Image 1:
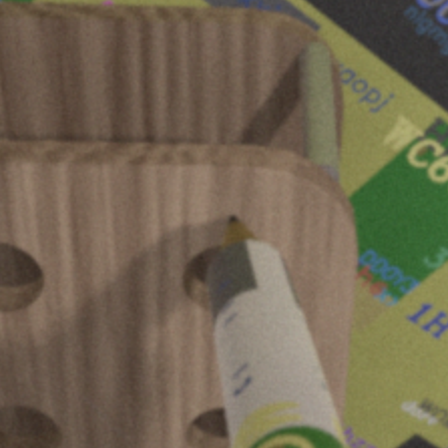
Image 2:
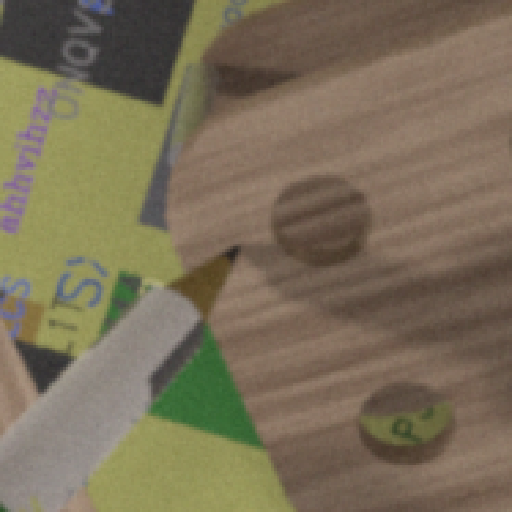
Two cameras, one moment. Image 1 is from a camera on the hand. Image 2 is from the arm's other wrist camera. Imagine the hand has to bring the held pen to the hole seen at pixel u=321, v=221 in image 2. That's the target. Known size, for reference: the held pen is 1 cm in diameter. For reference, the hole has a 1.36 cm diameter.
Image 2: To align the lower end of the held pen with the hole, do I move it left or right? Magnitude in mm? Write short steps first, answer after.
Leading end at (237, 247), hole at (321, 221)
Gap along the axis ≈ 0.3 mm
Pushed straight in, it lands at (237, 246)
Its miss has a component of 82.0 px left
Scale that way ≈ 7.46 px/mm
Offset = 82.0 / 7.46 = 11.0 mm
Final answer: right, 11.0 mm
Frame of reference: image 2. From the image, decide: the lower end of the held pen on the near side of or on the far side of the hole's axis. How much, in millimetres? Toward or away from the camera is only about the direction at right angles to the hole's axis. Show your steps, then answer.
Image 2: leading end at (237, 247), hole at (321, 221)
Image 1: leading end at (233, 218), hole at (229, 280)
Let g be the gap along the axis, d the offset away from image 2's camera, and s the offset to the right in image 2
s ≈ -11.0 mm
In image 2 it looks 3.6 mm out along the axis: 0.41 g + 0.91 d + 0.06 s = 3.6
In image 1 it looks -8.6 mm out along the axis: 0.66 g - 0.29 d + 0.69 s = -8.6
Solving: g = 0.4 mm, d = 4.5 mm
Final answer: far side, 4.5 mm
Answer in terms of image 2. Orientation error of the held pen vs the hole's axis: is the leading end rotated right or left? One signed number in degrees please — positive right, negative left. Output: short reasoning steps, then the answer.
Leading end at (237, 247)
50 mm back along its center line: (62, 439)
If it were straight, that would be at (216, 447)
The difference has a component of 157.4 px left
At about 9.17 px/mm, that's 157.4 / 9.17 = 17.2 mm
Its rear end leans asin(17.2 / 50) = 20° that way, so its leading end points right
Final answer: 20
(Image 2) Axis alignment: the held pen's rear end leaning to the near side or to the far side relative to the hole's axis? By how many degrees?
far side, 3°
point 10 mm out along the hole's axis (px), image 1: (227, 329)
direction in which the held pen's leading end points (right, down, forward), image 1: [-0.15, -0.29, 0.95]
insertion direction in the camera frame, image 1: [-0.04, -0.59, 0.81]
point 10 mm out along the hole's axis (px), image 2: (321, 253)
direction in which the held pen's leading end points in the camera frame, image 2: [0.45, -0.37, 0.81]
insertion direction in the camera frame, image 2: [0.12, -0.37, 0.92]
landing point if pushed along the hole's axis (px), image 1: (233, 216)
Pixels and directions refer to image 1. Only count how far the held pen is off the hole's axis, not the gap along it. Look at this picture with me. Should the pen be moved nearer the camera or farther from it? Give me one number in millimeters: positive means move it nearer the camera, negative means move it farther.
-11.8 mm
